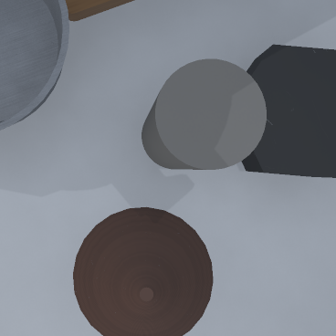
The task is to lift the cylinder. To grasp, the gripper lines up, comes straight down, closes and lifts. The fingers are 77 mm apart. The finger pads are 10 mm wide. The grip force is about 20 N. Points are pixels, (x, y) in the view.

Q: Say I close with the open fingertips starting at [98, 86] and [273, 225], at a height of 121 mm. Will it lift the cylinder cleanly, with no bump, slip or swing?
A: No
